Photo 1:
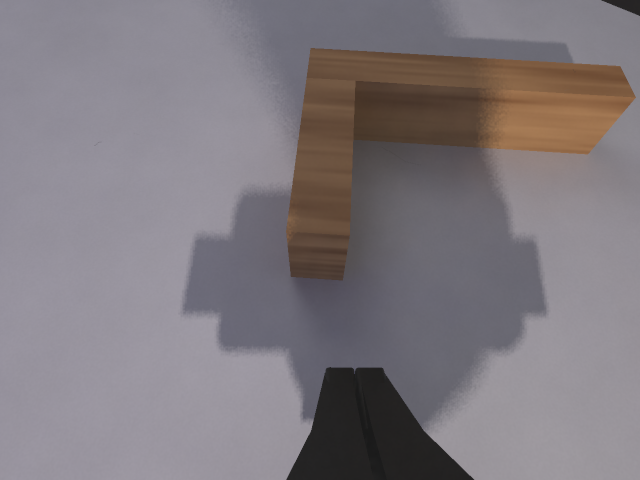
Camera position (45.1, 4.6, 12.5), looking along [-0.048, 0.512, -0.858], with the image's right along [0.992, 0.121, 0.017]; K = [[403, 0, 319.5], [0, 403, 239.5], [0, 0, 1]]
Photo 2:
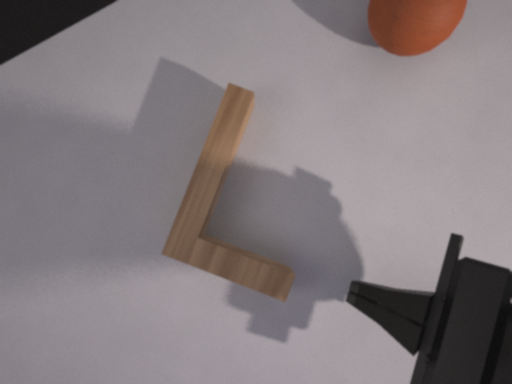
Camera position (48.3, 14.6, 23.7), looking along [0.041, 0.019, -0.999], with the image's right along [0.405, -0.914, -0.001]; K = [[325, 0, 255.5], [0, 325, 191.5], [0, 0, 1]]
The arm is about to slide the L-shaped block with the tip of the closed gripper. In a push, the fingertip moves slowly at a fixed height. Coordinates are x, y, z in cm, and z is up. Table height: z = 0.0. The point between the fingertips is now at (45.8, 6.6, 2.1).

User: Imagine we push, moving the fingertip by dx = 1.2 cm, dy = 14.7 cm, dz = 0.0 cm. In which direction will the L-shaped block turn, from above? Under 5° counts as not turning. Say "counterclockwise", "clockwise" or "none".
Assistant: clockwise

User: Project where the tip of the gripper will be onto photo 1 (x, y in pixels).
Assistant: (408, 40)

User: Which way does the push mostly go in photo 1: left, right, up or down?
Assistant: up

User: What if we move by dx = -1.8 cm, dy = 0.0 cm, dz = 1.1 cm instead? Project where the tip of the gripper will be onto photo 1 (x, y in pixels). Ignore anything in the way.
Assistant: (279, 372)

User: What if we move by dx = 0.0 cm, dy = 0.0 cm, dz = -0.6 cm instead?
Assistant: (351, 396)

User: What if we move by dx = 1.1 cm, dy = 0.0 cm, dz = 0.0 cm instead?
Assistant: (398, 397)
